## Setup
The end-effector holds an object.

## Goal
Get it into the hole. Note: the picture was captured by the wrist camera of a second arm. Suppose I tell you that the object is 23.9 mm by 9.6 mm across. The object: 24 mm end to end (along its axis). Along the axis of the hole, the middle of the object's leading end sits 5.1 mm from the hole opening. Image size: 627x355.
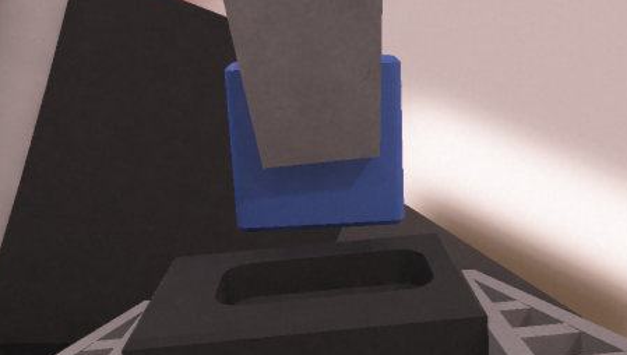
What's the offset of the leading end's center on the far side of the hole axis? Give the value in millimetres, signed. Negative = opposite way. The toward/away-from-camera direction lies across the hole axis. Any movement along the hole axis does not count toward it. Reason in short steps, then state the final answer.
Leading end at [321, 220], hole at [323, 275]
Gap along the axis ≈ 5.1 mm
Pushed straight in, it lands at [324, 253]
Its miss has a component of 21.8 px farther from the camera
Scale that way ≈ 2.52 px/mm
Offset = 21.8 / 2.52 = 8.7 mm
So: 8.7
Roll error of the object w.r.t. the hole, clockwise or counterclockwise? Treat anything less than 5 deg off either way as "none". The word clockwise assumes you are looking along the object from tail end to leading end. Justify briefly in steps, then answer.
Across its leading end, its midline runs from [246, 224] to [395, 216]
Matched to the hole, that would run from [246, 224] to [395, 216]
So it's rolled about 0°
So: none
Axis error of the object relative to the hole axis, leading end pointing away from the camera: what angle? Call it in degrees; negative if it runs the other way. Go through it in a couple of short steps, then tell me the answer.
Leading end at [321, 220]
10 mm back along its center line: [317, 154]
If it were straight, that would be at [314, 154]
The difference has a component of 0.4 px farther from the camera
At about 1.39 px/mm, that's 0.4 / 1.39 = 0.3 mm
Its tail end leans asin(0.3 / 10) = 2° that way, so its leading end points closer to the camera
So: -2
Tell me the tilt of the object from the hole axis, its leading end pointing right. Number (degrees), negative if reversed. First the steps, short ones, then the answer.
Leading end at [321, 220]
10 mm back along its center line: [317, 154]
If it were straight, that would be at [314, 154]
The difference has a component of 3.0 px right
At about 6.93 px/mm, that's 3.0 / 6.93 = 0.4 mm
Its tail end leans asin(0.4 / 10) = 2° that way, so its leading end points left
So: -2
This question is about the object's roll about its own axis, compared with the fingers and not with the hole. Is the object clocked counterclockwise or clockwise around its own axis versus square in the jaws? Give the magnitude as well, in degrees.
0 deg
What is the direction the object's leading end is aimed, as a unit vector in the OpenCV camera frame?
[0.05, 0.97, 0.22]
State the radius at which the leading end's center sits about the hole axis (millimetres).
8.7 mm
